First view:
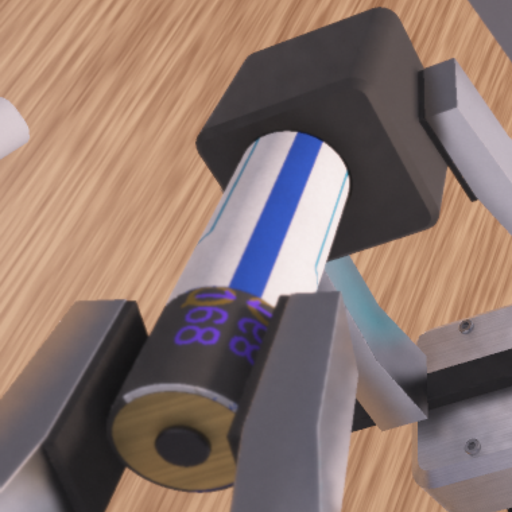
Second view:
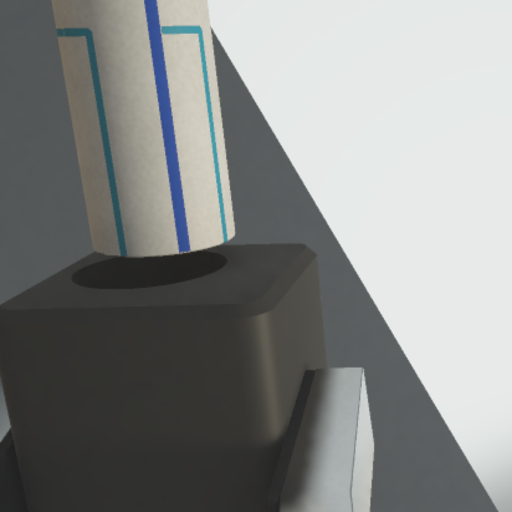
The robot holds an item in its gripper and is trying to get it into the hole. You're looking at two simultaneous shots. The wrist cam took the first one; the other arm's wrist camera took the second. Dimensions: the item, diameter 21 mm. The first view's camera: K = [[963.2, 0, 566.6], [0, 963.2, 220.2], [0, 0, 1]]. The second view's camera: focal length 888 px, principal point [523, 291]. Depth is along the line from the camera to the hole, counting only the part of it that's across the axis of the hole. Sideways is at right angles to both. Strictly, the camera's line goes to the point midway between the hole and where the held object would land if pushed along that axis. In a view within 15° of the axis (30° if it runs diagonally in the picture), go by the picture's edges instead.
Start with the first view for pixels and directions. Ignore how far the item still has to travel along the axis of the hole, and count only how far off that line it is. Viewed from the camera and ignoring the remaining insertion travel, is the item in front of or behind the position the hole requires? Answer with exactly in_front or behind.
in_front
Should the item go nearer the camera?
No
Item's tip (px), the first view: [295, 177]
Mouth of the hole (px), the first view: [295, 179]
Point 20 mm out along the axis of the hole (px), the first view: [271, 235]
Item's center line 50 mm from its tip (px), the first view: [225, 345]
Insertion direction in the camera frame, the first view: [-0.02, -0.55, 0.83]
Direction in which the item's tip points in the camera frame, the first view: [-0.02, -0.55, 0.83]
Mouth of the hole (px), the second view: [151, 268]
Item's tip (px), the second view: [166, 241]
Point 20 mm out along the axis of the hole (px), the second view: [132, 139]
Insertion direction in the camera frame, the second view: [0.02, 0.96, 0.29]
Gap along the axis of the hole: 3.7 mm
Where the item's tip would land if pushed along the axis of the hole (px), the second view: [169, 264]
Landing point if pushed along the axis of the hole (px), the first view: [299, 168]
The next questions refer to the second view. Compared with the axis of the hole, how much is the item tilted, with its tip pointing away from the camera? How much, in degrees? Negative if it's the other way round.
0
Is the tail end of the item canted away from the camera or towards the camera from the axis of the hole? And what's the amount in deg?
0°
